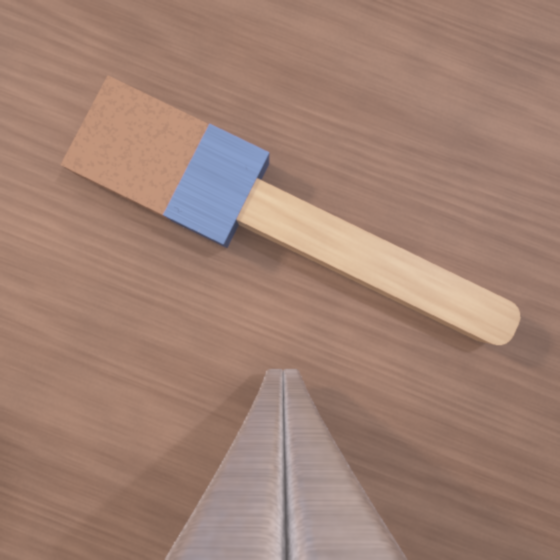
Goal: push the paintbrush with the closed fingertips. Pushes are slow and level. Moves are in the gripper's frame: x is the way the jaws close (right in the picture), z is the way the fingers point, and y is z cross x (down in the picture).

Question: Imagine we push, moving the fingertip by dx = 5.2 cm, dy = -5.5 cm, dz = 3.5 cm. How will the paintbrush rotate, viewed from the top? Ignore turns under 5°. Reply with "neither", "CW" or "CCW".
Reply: CCW

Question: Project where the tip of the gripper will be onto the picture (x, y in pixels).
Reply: [414, 213]

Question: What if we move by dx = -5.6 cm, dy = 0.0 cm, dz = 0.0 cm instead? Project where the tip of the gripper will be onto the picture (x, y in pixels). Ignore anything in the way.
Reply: [139, 374]

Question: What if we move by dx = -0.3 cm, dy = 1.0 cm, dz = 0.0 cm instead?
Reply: [274, 393]
